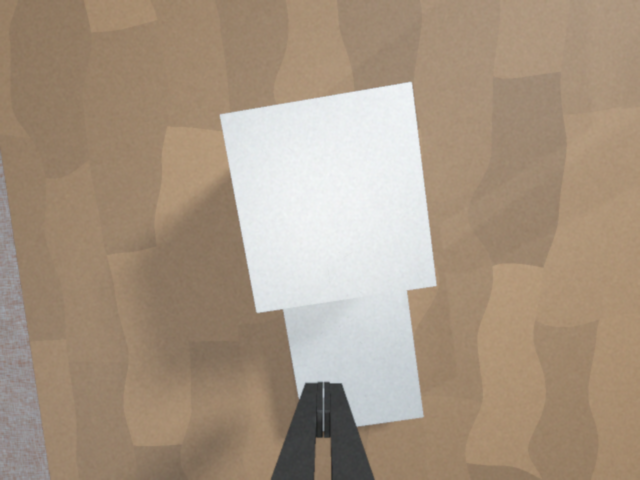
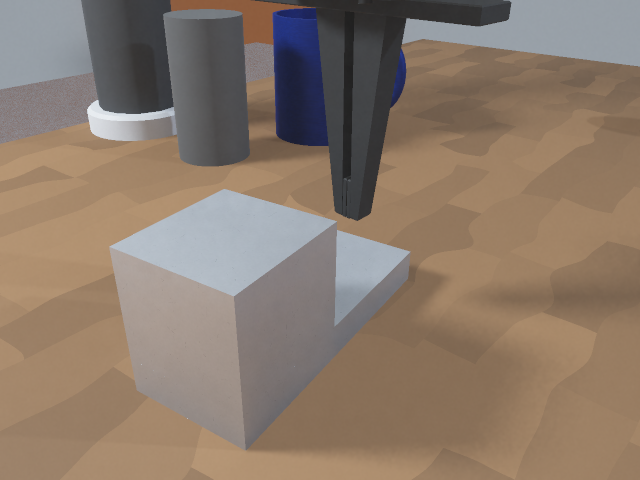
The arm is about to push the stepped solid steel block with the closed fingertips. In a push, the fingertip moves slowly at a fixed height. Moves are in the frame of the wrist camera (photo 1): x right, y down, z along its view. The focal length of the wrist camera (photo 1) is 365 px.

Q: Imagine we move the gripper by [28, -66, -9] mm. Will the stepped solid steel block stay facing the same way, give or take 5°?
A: No

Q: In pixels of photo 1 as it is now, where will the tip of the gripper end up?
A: [408, 203]

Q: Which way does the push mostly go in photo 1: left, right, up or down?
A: up
